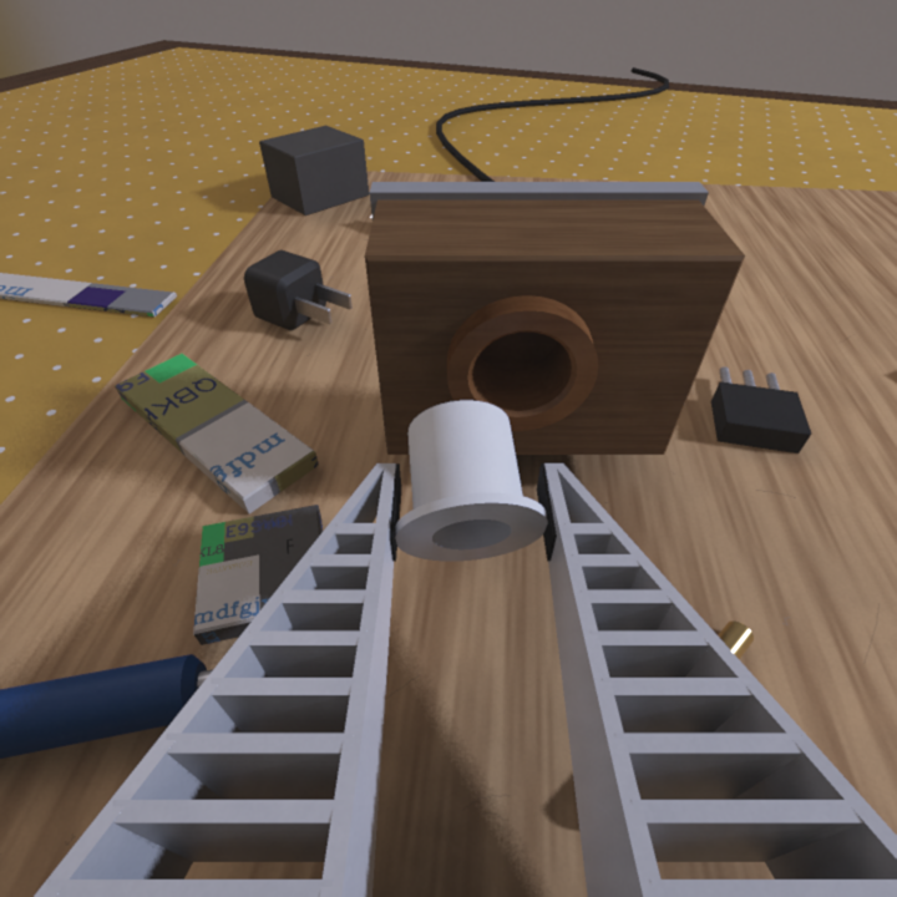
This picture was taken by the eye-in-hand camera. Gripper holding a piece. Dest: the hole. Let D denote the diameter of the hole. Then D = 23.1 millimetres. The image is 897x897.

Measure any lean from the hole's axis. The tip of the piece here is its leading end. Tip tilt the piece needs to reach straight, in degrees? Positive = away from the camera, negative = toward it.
+15°
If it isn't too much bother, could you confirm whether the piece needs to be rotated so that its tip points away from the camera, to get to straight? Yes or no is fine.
Yes
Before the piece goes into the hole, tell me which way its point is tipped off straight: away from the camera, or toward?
Toward
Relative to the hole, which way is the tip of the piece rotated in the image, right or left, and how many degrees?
Left, 4 degrees
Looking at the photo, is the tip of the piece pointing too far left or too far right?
It's pointing too far left.
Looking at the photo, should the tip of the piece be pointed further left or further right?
It should be pointed further right.
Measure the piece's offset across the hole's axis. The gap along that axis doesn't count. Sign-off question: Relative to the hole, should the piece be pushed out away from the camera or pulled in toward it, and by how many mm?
In toward the camera, 4.0 mm
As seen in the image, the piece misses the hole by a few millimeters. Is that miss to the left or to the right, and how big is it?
To the left, 15.4 mm
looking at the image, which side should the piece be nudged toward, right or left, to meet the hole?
right
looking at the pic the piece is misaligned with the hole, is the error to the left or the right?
to the left
